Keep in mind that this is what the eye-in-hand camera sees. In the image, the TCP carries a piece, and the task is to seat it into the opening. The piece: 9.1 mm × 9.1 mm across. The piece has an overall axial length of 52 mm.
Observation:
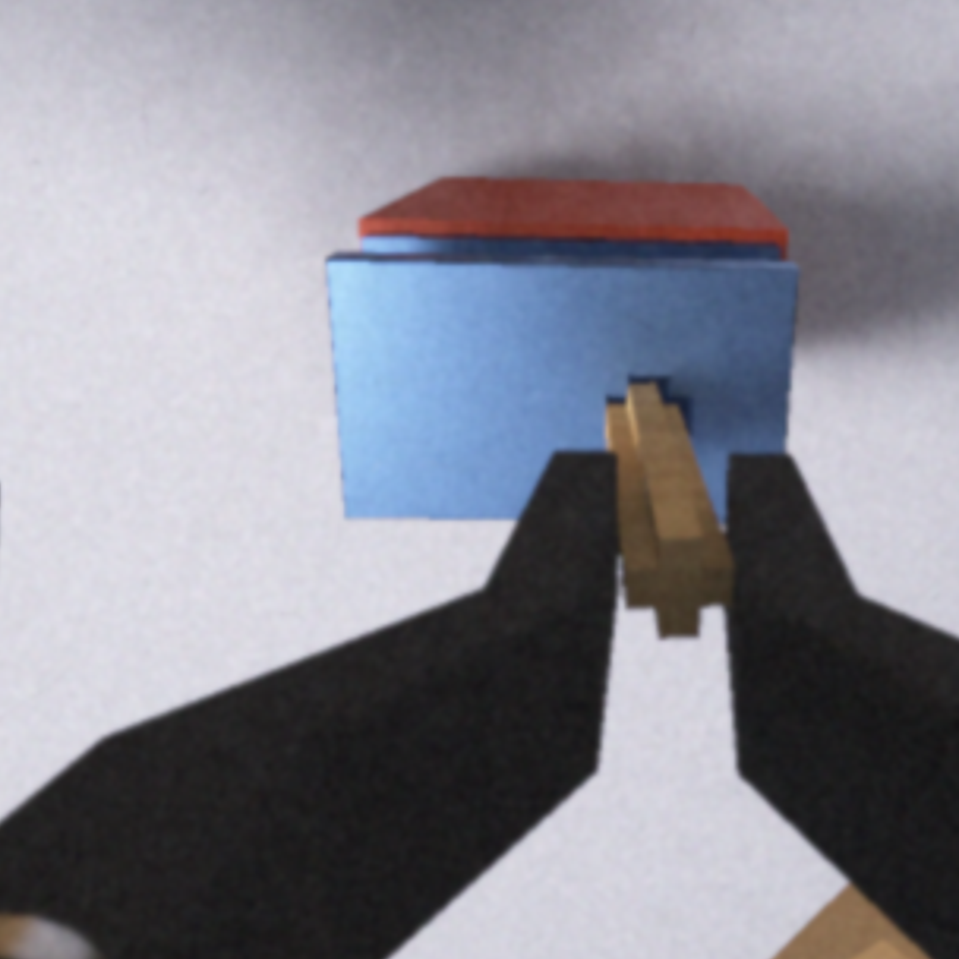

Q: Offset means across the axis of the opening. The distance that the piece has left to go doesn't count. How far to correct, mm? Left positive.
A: -1.1 mm

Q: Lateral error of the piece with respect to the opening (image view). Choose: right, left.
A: Left

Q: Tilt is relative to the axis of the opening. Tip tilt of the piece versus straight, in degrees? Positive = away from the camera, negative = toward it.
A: +2°

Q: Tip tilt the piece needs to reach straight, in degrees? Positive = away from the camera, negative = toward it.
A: -2°

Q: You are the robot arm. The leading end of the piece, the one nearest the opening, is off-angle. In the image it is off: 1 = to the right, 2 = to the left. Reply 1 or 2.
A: 2
